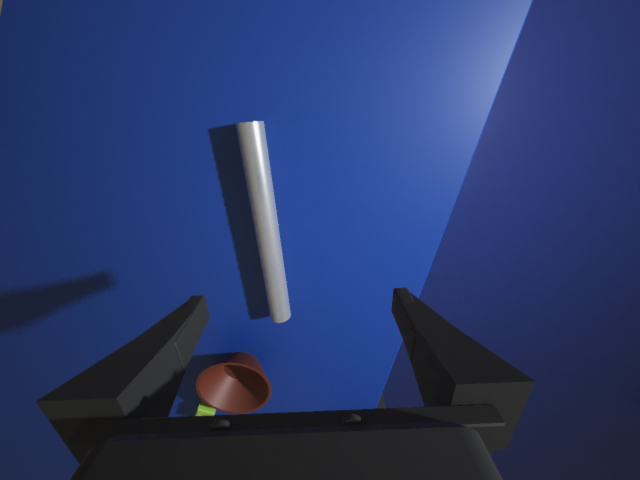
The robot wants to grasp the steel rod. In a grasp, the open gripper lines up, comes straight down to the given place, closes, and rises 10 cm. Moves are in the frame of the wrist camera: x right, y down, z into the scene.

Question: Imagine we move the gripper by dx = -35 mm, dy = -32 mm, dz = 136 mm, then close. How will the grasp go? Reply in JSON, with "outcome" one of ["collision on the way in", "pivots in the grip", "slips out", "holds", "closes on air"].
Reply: {"outcome": "holds"}
